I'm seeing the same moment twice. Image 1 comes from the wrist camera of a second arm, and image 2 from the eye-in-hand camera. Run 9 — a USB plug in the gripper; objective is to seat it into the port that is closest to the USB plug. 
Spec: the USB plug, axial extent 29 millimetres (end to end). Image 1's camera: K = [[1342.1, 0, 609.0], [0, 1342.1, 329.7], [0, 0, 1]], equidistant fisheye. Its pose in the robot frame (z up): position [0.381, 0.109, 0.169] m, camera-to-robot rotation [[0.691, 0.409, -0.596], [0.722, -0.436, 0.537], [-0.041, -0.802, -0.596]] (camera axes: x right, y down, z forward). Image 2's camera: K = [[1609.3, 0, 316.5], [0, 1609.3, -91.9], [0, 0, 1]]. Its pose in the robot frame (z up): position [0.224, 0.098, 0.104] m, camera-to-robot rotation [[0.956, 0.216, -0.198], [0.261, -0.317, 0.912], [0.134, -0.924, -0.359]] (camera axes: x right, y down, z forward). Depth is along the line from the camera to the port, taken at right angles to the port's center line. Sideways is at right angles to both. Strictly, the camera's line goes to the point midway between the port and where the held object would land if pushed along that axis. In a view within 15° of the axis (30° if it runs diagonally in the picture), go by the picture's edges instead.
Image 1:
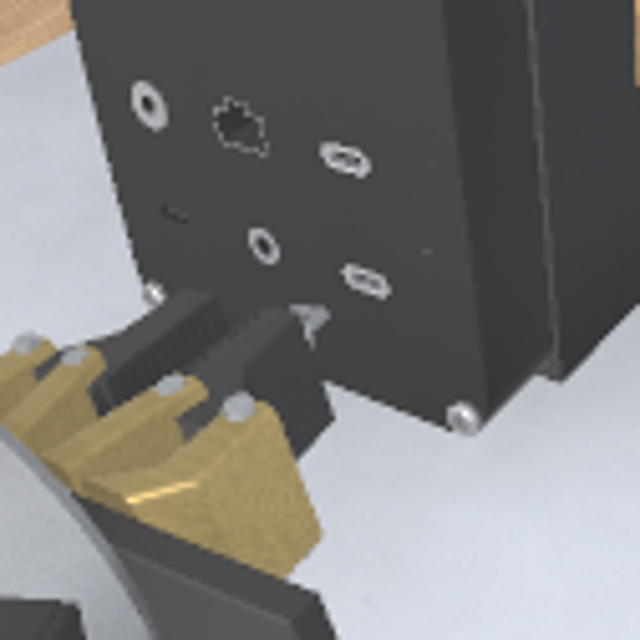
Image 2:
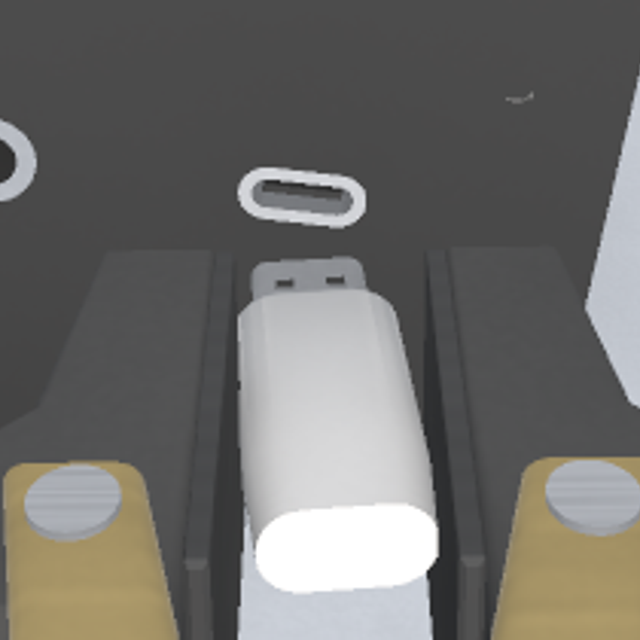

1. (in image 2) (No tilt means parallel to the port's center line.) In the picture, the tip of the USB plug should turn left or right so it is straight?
right

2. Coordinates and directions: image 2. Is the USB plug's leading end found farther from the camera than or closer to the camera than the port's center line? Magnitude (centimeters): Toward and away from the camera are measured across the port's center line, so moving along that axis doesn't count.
Closer, 0.26 cm

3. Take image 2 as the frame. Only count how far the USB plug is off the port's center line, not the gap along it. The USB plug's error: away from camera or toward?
Toward the camera.

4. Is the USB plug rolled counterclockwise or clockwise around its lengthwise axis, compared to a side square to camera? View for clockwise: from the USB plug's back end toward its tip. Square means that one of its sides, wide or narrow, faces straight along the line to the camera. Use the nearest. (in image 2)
Clockwise

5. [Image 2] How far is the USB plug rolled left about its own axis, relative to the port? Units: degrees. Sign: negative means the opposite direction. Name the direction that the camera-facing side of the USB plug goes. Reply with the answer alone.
8

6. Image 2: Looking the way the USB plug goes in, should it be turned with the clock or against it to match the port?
With it

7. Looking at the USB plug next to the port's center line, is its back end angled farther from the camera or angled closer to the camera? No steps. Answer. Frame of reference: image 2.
Closer

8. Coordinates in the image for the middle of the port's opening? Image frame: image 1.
(365, 280)

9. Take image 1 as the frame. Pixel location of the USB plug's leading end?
(311, 311)

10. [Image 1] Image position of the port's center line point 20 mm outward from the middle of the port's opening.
(294, 338)

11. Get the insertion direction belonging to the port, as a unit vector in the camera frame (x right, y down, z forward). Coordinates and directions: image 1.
[0.51, -0.53, 0.68]

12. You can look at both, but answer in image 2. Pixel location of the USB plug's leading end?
(306, 272)

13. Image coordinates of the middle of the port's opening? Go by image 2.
(302, 197)

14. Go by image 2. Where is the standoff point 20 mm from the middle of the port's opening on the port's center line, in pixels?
(300, 345)

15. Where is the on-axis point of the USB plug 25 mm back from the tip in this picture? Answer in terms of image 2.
(340, 500)

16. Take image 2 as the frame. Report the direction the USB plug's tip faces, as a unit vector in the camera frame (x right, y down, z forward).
[-0.09, -0.33, 0.94]

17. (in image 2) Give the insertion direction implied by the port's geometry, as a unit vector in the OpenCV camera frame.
[0.00, -0.36, 0.93]

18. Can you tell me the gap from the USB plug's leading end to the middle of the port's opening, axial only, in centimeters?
1.47 cm

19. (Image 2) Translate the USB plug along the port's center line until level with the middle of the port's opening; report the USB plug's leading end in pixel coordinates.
(307, 170)

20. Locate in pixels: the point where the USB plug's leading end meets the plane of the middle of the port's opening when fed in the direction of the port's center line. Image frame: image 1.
(364, 269)
